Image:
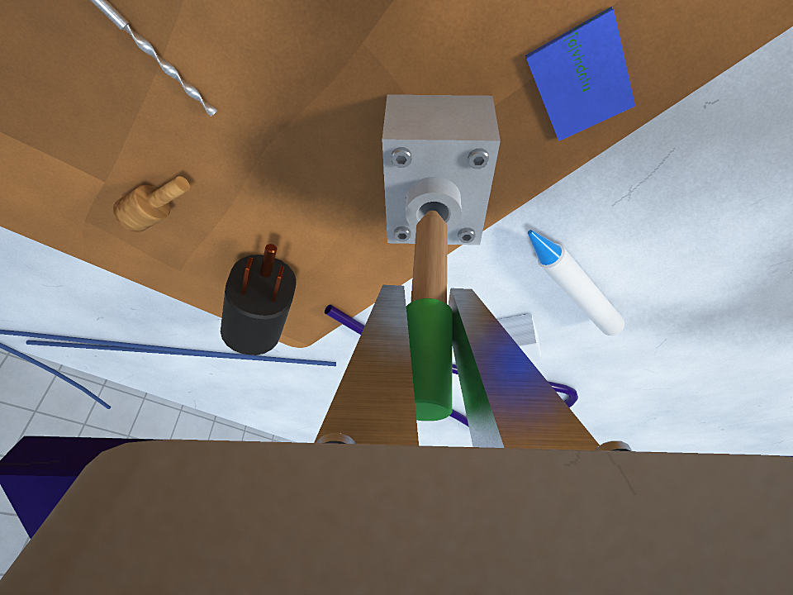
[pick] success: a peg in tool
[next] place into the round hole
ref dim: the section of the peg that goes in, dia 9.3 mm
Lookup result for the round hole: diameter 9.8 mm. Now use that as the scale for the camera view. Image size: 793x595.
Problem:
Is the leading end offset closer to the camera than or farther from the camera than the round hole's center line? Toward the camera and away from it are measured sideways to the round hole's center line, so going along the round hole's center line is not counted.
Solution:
Closer
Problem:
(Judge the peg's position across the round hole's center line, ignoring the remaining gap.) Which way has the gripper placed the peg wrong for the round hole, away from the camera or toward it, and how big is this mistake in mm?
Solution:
Toward the camera, 3.6 mm.
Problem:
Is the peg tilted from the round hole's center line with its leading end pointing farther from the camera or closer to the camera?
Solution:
Closer
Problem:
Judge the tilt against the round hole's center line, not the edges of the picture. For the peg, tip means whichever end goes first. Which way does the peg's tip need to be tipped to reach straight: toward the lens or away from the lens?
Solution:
Away from the lens, by 1.8°.
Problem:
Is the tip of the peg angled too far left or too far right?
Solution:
Too far right
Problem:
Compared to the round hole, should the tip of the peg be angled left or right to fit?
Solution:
Left.
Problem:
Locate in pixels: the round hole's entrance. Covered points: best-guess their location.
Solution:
(433, 214)
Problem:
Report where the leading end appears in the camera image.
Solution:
(432, 214)
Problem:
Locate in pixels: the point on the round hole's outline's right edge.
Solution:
(449, 214)
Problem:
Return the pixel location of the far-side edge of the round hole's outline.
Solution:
(433, 226)
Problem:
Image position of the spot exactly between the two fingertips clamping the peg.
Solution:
(425, 301)
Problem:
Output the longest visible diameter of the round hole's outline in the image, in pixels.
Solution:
31 px
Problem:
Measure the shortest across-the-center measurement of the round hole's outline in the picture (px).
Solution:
23 px
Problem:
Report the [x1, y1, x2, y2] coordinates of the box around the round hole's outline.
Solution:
[417, 202, 449, 226]
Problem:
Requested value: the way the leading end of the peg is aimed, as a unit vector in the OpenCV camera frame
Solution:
[0.07, -0.82, 0.57]
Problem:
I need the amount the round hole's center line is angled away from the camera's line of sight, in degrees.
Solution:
42.4°
